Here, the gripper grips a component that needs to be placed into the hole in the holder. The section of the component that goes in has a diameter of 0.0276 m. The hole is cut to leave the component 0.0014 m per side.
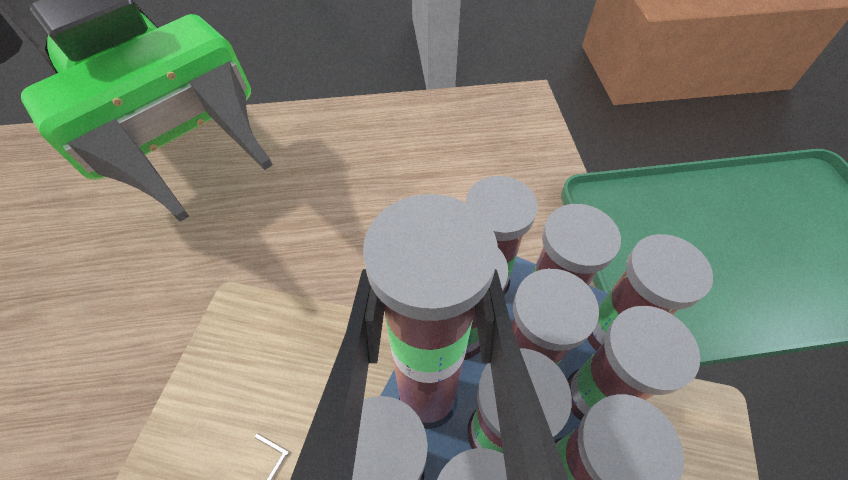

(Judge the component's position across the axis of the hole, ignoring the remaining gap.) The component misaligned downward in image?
Yes

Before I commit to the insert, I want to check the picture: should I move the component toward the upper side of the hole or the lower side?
Move it toward the upper side in the picture.

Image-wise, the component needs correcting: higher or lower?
Higher
